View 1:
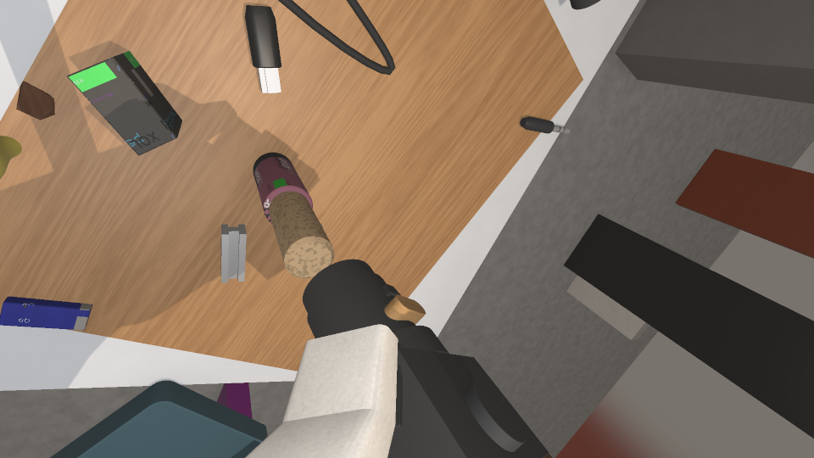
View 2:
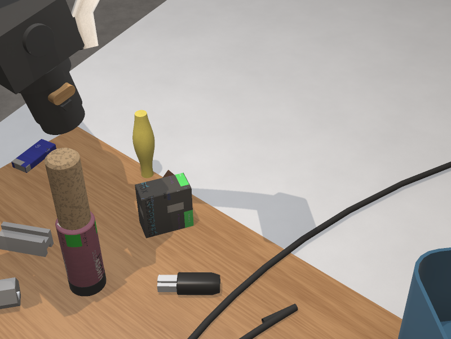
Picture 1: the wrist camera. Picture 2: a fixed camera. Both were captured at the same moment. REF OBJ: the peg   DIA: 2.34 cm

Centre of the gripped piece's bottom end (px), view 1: [338, 287]
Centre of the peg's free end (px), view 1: [311, 260]
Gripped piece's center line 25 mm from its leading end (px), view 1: [368, 337]
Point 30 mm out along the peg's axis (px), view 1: [327, 300]
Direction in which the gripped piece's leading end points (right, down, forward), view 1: [-0.52, -0.59, 0.61]
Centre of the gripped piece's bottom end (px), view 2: [63, 119]
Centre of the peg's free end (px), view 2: [61, 156]
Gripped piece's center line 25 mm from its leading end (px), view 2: [48, 89]
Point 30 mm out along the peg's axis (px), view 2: [53, 119]
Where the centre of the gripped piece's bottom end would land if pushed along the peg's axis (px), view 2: [71, 160]
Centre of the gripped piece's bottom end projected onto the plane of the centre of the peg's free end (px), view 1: [318, 245]
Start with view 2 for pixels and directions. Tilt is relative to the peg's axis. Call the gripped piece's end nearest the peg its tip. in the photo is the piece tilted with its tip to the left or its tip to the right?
right
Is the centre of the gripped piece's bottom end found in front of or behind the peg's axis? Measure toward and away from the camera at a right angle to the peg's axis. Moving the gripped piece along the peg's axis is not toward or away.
In front
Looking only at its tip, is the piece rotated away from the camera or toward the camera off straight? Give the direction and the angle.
Away from the camera, 3.1°
